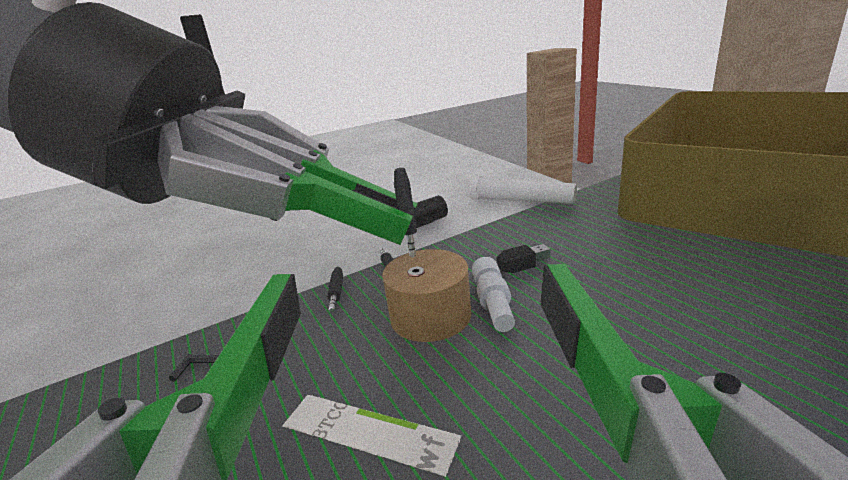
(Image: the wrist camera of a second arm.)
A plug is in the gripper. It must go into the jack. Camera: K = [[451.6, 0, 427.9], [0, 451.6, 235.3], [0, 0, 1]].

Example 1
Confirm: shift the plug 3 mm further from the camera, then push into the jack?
Yes. It's already straight, so go ahead.
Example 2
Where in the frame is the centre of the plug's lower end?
(413, 256)
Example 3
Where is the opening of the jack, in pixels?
(415, 270)
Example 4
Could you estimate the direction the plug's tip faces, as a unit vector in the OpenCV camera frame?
[0.12, 0.90, 0.42]
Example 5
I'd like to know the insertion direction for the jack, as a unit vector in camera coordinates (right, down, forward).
[0.10, 0.89, 0.44]
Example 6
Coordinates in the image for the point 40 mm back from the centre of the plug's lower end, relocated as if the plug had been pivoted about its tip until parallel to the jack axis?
(403, 183)
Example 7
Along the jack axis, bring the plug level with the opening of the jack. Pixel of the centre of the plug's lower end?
(415, 273)
